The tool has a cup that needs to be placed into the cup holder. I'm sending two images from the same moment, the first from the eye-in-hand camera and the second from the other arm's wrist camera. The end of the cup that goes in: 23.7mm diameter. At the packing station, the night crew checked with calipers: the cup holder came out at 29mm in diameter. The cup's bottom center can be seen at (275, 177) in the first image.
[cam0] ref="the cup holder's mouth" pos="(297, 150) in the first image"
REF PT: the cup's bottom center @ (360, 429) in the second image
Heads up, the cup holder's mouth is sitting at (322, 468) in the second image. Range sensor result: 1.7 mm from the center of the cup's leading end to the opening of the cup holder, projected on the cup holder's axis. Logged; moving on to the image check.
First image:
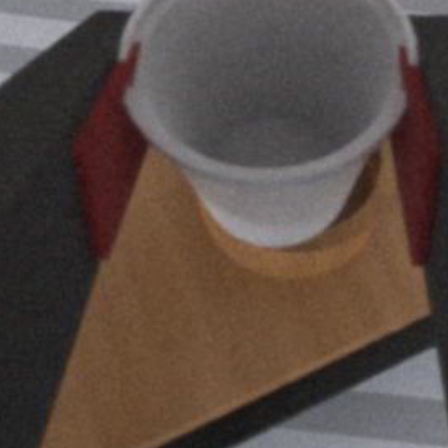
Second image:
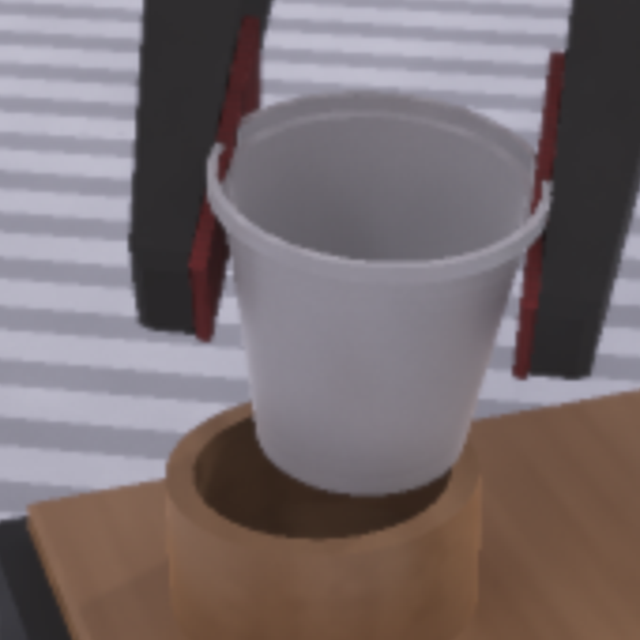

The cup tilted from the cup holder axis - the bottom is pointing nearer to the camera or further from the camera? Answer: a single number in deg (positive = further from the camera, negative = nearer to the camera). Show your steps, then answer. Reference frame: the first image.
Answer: Bottom at (275, 177)
30 mm back along its center line: (269, 65)
If it were straight, that would be at (288, 86)
The difference has a component of 18.0 px further from the camera
At about 6.79 px/mm, that's 18.0 / 6.79 = 2.7 mm
Its tail end leans asin(2.7 / 30) = 5° that way, so its bottom points nearer to the camera
So: -5
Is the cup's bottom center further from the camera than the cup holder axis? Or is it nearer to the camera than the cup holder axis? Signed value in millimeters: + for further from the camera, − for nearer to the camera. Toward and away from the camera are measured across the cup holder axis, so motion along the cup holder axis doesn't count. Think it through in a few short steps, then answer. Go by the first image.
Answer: The first image: bottom at (275, 177), cup holder at (297, 150)
The second image: bottom at (360, 429), cup holder at (322, 468)
Let g be the gap along the axis, d the offset away from the first image's camera, and s the offset to the right in the first image
s ≈ -2.8 mm
In the first image it looks -5.1 mm out along the axis: 0.42 g + 0.91 d + 0.03 s = -5.1
In the second image it looks 4.2 mm out along the axis: 0.85 g - 0.5 d + 0.14 s = 4.2
Solving: g = 1.7 mm, d = -6.3 mm
So: -6.3
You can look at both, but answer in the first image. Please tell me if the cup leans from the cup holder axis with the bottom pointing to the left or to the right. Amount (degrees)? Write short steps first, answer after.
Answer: Bottom at (275, 177)
30 mm back along its center line: (269, 65)
If it were straight, that would be at (288, 86)
The difference has a component of 22.8 px to the left
At about 7.89 px/mm, that's 22.8 / 7.89 = 2.9 mm
Its tail end leans asin(2.9 / 30) = 6° that way, so its bottom points to the right
So: 6° right
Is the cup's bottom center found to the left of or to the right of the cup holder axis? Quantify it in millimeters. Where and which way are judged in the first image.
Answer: 2.8 mm left
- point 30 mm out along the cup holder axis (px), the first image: (316, 56)
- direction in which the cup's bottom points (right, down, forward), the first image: [0.00, 0.61, 0.79]
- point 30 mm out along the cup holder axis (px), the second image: (317, 226)
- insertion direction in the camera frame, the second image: [0.00, 0.91, 0.42]
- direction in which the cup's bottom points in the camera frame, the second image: [-0.08, 0.85, 0.51]
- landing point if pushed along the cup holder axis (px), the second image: (360, 442)
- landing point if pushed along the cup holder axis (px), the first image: (275, 181)
